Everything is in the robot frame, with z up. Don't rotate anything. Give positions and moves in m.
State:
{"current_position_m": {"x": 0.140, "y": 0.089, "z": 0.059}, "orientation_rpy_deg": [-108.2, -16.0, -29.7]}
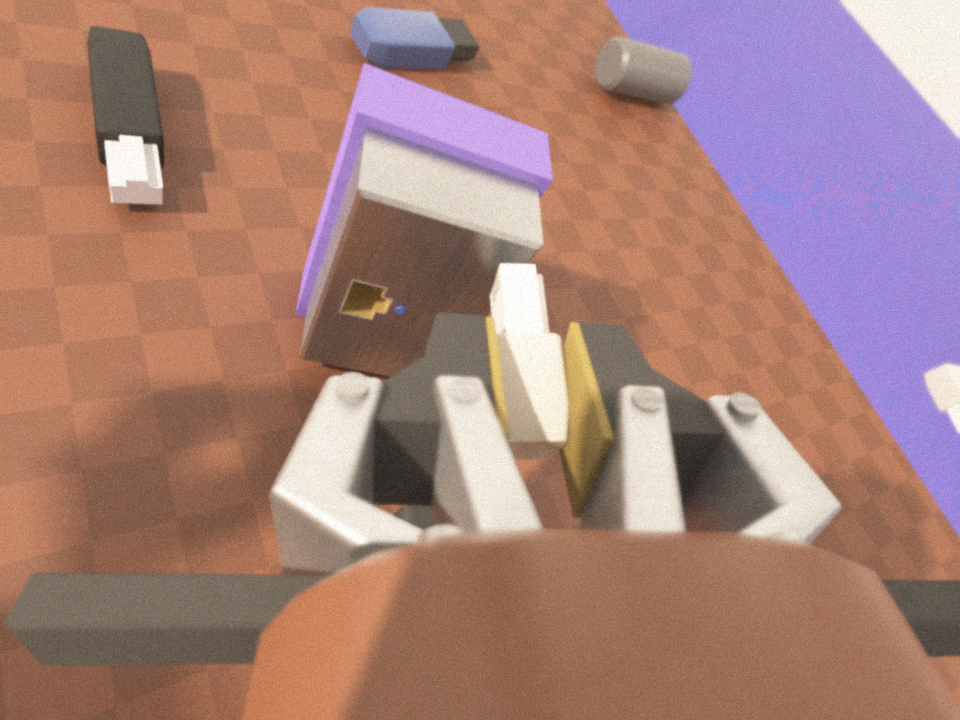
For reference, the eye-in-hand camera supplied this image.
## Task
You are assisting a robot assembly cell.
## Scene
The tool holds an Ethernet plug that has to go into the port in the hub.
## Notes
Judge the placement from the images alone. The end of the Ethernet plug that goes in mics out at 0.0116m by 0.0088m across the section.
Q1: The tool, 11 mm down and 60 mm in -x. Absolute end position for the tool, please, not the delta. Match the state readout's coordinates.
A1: {"x": 0.080, "y": 0.089, "z": 0.048}
